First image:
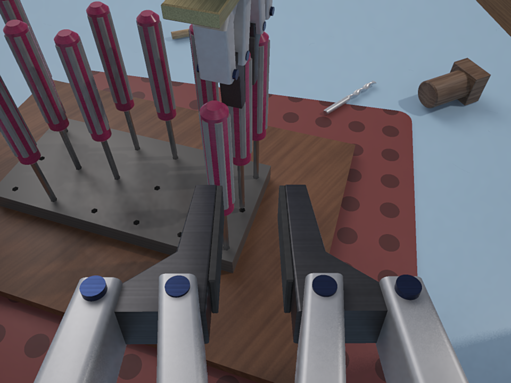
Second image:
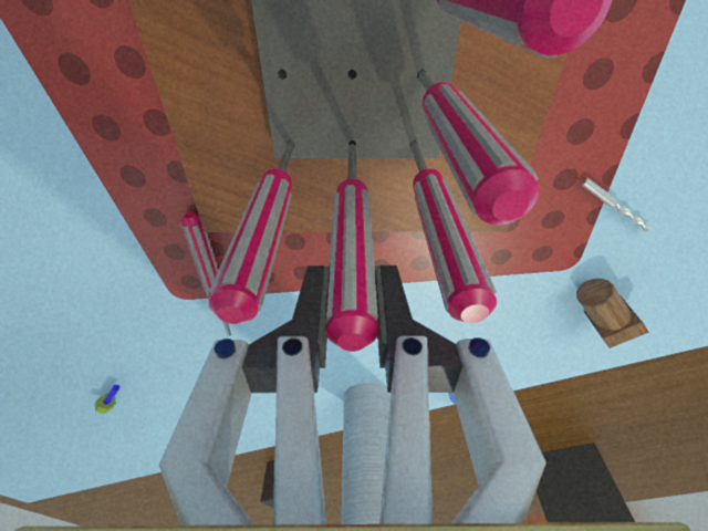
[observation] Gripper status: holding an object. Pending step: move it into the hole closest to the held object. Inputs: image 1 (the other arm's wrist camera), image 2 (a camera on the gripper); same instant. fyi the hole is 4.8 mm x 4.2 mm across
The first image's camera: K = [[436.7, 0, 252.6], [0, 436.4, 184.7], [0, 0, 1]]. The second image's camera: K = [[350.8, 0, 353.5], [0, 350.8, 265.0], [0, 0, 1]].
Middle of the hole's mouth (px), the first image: [242, 209]
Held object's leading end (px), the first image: [242, 206]
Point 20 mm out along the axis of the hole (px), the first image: [241, 192]
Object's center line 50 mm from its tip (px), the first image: [240, 157]
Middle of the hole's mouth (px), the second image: [352, 144]
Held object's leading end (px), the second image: [352, 147]
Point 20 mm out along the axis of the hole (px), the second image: [352, 159]
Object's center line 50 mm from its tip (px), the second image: [352, 193]
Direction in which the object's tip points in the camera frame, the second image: [0.00, -0.64, 0.77]
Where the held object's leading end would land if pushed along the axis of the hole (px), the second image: [352, 144]
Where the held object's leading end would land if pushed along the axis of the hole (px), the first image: [242, 209]
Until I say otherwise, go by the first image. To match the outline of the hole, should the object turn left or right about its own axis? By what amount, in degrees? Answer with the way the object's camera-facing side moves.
Hard to tell from this view: somewhere between 25° left and 8° right. A closer look or another angle would help.
